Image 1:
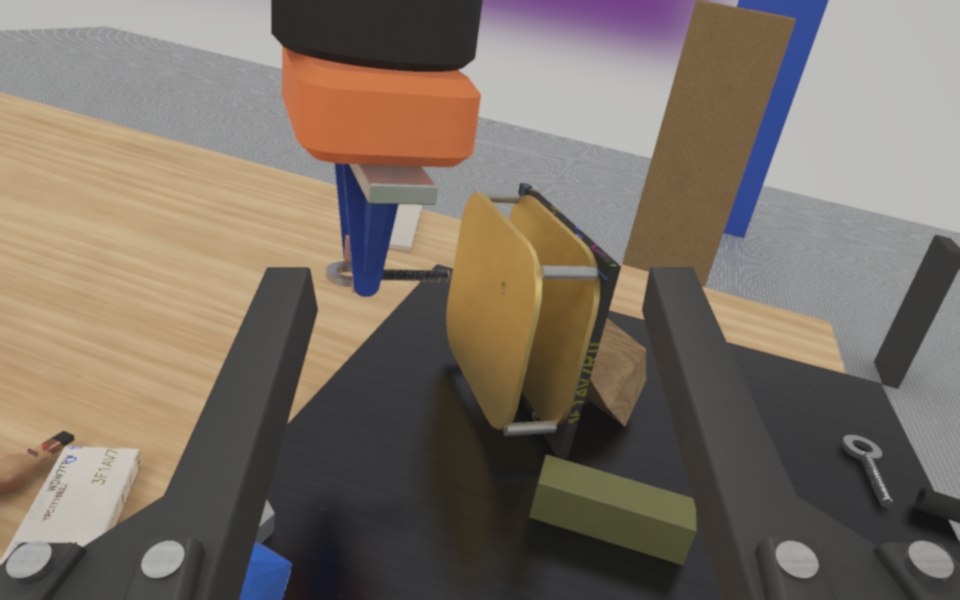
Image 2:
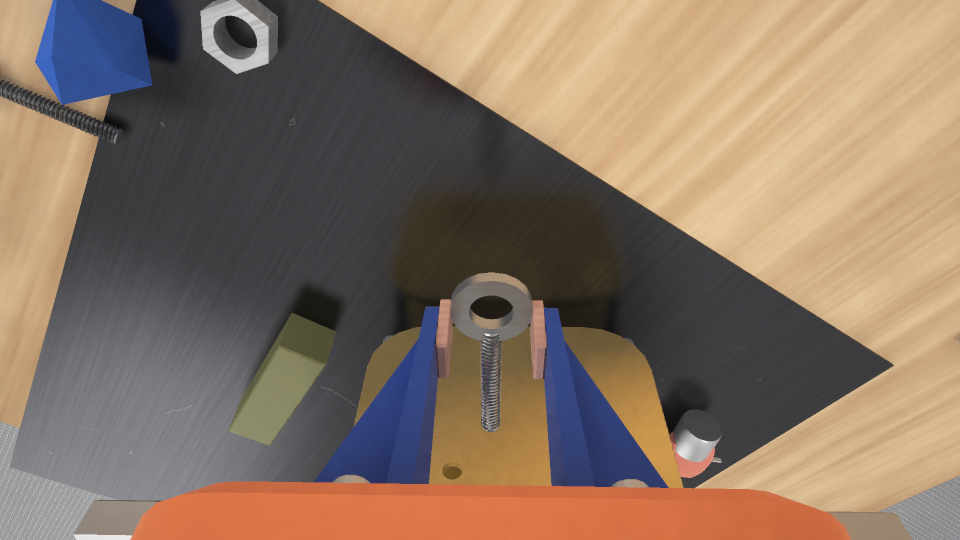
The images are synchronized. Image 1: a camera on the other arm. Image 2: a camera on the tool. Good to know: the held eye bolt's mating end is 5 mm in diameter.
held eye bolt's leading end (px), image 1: (447, 276)
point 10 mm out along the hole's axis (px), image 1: (480, 287)
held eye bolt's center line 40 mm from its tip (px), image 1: (348, 274)
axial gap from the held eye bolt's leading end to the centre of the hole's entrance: 0.0204 m
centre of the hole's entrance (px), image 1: (503, 288)
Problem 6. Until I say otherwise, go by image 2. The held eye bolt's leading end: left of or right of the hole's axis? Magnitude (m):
right, 0.0104 m
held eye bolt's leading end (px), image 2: (490, 424)
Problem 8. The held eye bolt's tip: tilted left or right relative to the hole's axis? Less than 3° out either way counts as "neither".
neither
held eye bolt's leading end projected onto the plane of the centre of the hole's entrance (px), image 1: (494, 277)
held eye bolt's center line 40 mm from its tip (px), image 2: (491, 307)
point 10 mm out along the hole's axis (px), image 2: (451, 448)
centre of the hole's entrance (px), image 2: (452, 470)
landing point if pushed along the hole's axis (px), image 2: (490, 470)
